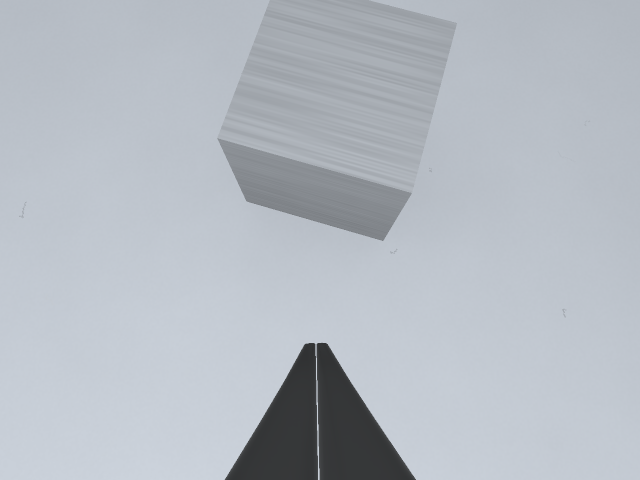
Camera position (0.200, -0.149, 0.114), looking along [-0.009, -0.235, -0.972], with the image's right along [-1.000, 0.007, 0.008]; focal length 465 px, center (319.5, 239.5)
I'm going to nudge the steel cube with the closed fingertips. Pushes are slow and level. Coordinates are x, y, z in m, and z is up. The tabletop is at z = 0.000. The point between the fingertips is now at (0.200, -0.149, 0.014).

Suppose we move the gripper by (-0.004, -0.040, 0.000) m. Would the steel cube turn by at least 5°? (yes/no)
no

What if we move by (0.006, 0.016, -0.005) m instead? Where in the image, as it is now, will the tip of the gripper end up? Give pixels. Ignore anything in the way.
(289, 432)
